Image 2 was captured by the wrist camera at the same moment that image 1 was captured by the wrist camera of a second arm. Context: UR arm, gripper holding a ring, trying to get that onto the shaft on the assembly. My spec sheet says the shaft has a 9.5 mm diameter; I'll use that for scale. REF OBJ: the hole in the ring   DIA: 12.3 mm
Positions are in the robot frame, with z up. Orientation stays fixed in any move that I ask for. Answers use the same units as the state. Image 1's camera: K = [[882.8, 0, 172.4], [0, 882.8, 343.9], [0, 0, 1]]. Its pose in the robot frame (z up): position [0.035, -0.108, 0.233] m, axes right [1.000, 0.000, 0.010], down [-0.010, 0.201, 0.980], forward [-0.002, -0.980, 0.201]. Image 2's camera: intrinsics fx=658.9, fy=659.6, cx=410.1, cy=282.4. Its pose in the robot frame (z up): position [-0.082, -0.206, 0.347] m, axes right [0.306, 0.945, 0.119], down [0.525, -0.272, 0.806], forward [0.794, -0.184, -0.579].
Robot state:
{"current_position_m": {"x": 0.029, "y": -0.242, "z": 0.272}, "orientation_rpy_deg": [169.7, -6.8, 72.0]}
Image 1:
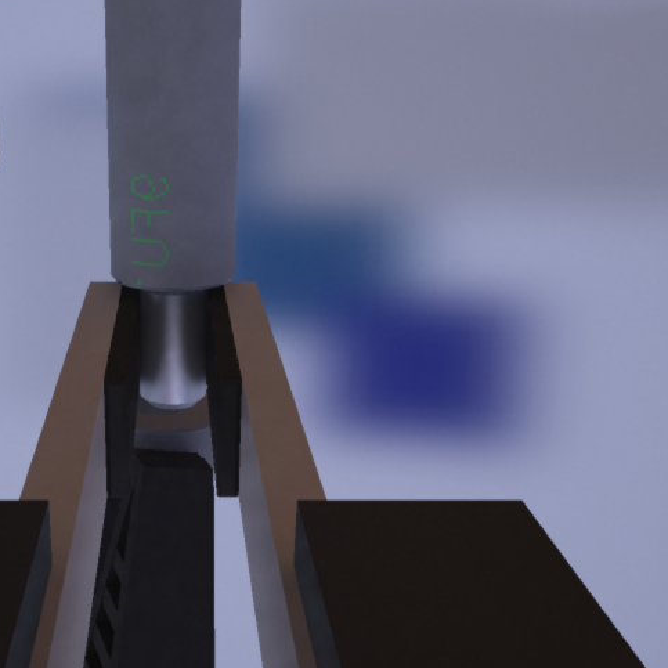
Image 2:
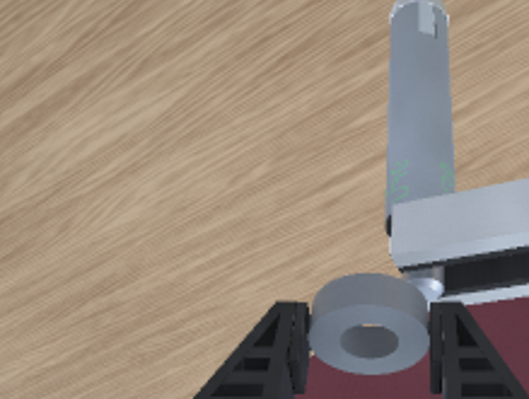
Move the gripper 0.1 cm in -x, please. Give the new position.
{"x": 0.028, "y": -0.242, "z": 0.272}
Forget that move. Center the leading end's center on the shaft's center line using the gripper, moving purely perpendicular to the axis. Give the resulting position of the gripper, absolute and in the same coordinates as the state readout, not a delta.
{"x": 0.033, "y": -0.232, "z": 0.273}
